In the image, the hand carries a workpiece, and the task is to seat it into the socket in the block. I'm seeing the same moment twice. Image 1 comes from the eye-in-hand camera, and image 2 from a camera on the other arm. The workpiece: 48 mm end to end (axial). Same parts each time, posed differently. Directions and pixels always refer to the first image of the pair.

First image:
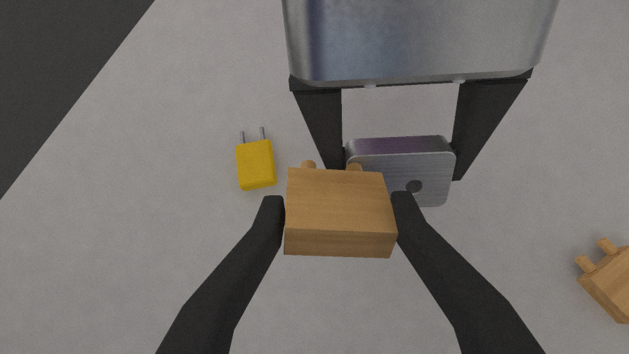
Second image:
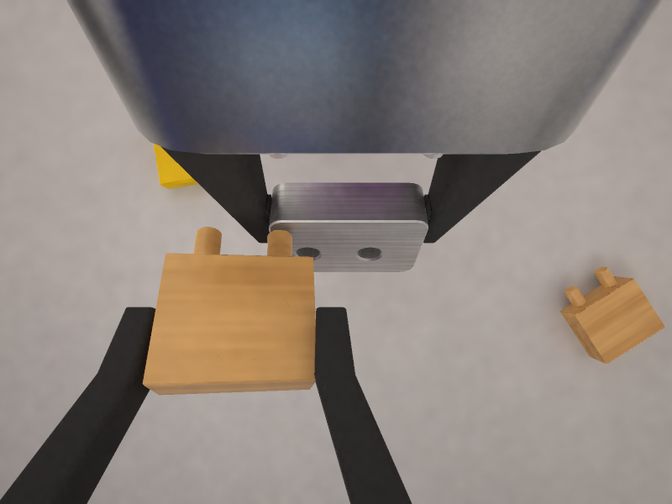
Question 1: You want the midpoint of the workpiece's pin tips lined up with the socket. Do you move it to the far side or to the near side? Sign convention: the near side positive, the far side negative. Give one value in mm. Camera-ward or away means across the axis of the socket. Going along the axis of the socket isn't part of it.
-20

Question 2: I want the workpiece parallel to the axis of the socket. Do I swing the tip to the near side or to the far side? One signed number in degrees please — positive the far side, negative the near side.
2.5

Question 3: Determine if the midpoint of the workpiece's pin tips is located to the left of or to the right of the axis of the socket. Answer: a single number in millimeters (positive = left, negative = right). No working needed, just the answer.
29

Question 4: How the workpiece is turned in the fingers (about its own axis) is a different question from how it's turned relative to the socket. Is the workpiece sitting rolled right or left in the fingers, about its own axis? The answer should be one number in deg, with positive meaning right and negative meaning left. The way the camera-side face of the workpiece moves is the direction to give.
9.7

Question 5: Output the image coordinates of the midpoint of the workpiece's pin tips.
(331, 166)

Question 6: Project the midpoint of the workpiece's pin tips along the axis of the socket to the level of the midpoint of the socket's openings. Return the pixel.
(330, 165)

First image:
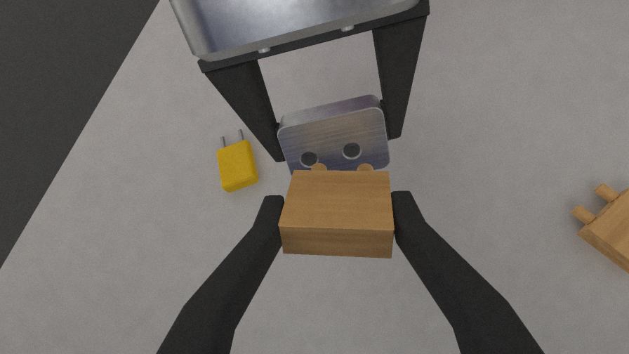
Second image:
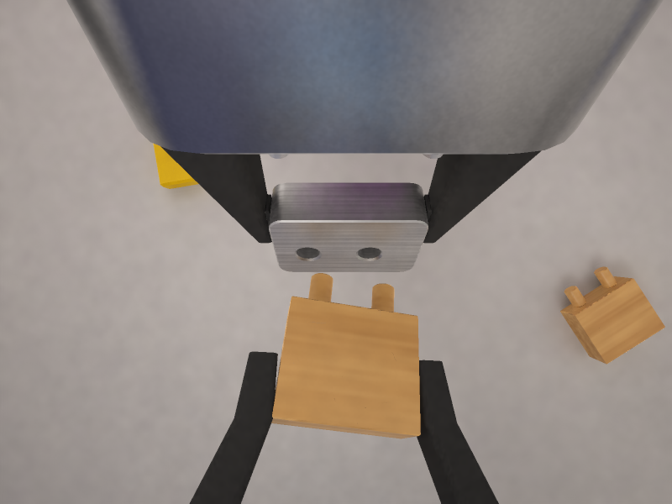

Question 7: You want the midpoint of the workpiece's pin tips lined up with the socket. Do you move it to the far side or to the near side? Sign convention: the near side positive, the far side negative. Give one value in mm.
2

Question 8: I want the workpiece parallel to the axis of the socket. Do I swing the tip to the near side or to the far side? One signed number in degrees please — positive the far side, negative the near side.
1.1

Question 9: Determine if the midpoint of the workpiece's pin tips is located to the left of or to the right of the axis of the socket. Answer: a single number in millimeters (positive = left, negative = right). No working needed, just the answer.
-6

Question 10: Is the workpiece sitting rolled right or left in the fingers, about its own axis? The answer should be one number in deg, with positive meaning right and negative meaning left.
-0.1

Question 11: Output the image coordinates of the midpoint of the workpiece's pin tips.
(342, 169)

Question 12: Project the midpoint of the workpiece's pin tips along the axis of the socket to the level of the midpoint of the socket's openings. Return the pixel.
(341, 158)

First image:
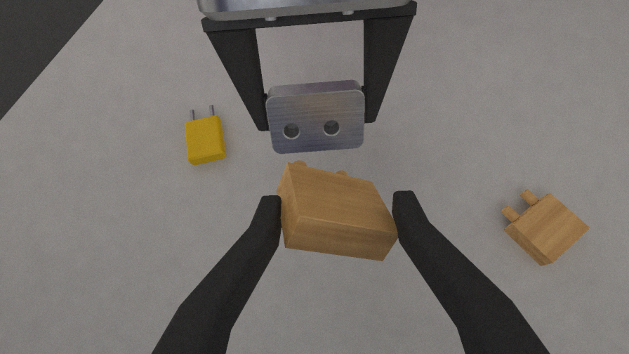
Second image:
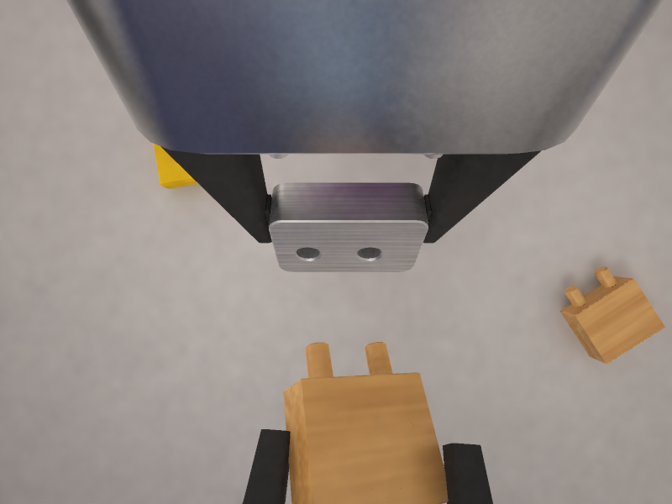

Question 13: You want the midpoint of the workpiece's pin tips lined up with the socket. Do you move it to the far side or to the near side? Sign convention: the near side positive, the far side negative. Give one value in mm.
7

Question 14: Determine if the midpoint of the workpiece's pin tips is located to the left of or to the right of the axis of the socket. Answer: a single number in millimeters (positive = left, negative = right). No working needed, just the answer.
-3

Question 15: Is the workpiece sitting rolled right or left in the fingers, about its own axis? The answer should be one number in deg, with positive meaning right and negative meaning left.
25.2

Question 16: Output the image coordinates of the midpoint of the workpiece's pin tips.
(319, 171)

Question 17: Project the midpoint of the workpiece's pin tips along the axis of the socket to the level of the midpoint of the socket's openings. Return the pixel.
(317, 140)

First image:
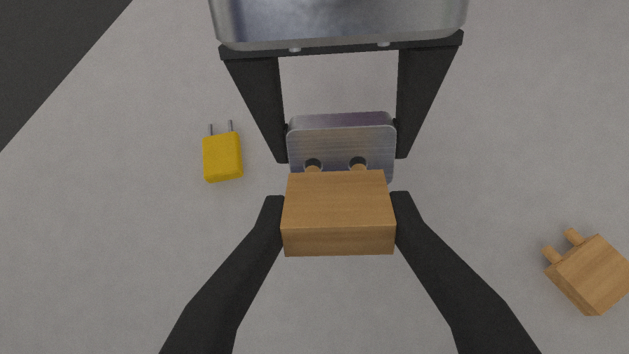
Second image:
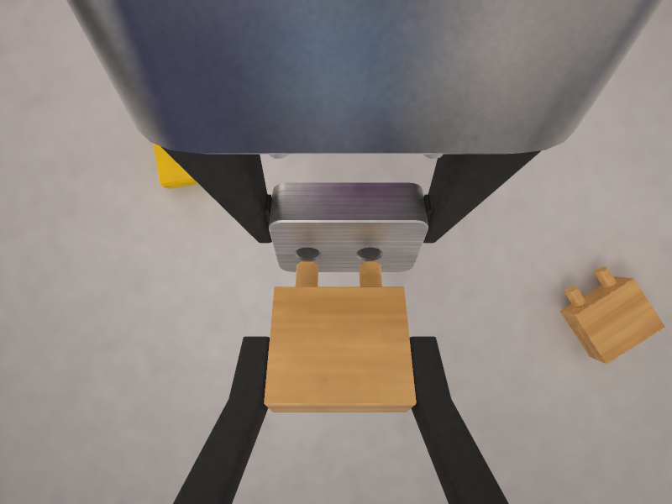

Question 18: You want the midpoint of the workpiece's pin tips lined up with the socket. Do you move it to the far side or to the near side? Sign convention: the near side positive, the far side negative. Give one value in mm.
0

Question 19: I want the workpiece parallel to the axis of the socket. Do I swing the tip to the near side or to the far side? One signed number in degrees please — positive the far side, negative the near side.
0.0

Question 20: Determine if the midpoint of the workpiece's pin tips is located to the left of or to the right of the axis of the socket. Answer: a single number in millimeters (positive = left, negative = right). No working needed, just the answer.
0

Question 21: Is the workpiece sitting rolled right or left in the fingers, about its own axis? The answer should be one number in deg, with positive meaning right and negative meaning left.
0.0

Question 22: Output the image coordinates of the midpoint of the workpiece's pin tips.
(335, 170)

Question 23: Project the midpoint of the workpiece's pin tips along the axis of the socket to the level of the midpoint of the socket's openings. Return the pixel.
(335, 165)
